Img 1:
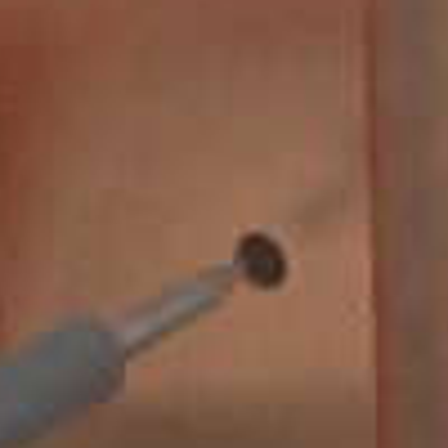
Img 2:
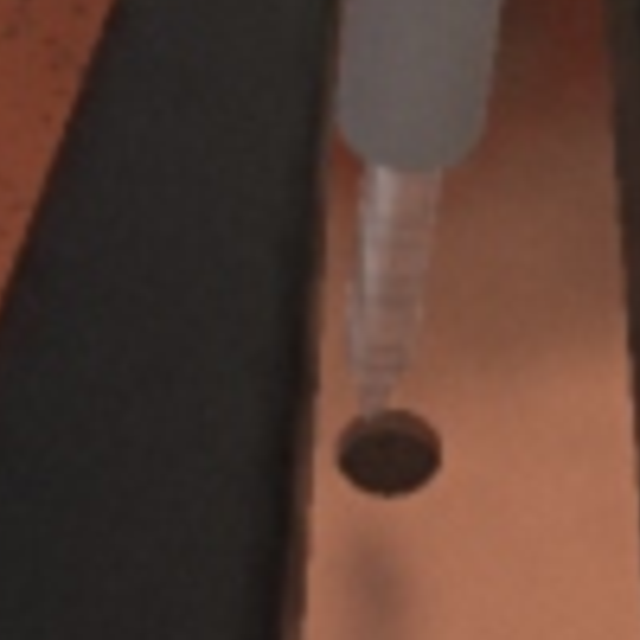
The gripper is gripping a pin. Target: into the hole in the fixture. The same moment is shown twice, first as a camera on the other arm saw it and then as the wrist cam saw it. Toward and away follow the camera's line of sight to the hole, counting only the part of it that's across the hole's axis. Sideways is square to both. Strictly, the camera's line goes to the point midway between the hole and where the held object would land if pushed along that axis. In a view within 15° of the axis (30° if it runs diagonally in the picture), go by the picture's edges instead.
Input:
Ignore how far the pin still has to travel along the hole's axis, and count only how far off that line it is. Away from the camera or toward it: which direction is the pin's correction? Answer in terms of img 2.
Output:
Away from the camera.
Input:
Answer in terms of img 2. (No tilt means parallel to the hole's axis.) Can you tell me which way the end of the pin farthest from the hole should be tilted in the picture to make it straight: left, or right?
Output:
Left
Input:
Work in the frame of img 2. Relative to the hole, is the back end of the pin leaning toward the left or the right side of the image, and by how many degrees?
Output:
Toward the right side, 4 degrees
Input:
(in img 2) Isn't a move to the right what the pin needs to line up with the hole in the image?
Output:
Yes
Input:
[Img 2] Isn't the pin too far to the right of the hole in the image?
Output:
No
